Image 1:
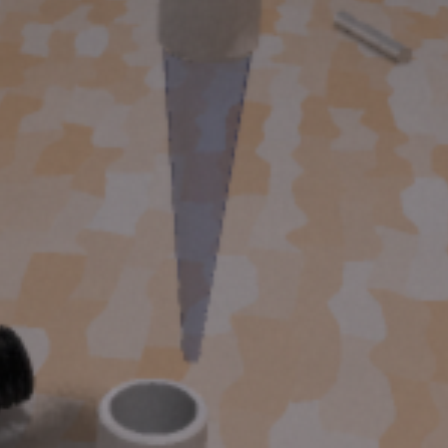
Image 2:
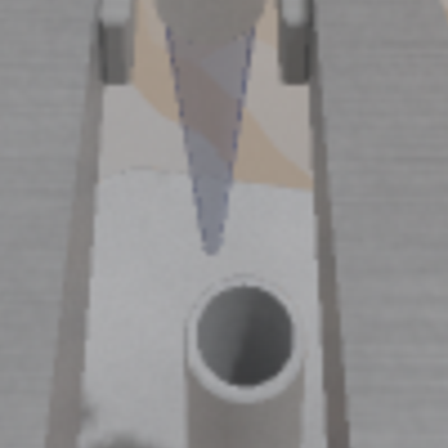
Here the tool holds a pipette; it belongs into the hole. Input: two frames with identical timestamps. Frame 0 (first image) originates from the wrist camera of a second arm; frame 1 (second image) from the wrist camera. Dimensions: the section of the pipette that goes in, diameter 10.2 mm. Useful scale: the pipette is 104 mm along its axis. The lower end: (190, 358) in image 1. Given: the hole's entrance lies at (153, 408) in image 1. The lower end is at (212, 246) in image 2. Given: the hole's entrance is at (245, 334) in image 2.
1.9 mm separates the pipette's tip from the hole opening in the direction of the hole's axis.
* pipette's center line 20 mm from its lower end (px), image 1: (198, 223)
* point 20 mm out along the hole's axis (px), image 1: (158, 270)
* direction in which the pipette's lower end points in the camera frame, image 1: [-0.04, 0.85, 0.52]
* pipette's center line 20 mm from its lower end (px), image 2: (211, 140)
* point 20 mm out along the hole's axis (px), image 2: (246, 229)
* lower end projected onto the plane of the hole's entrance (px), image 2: (212, 255)
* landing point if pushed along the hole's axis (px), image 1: (190, 370)

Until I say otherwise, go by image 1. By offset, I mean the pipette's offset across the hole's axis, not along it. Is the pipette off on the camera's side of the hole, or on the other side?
the other side

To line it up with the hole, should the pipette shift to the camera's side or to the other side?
the camera's side
